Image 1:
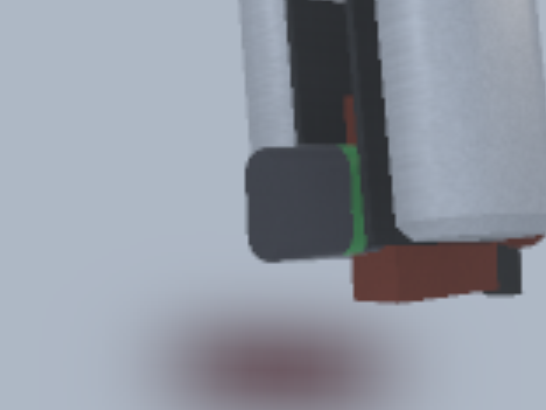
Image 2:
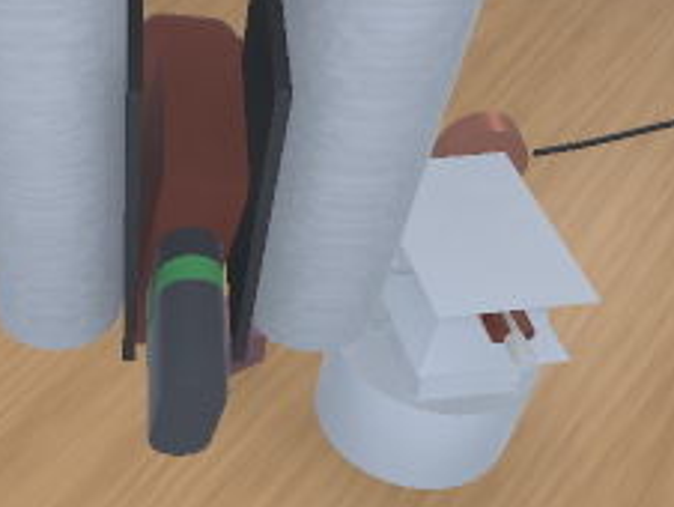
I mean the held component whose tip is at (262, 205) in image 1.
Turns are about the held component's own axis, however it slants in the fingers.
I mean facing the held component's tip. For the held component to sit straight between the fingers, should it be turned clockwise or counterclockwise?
Counterclockwise
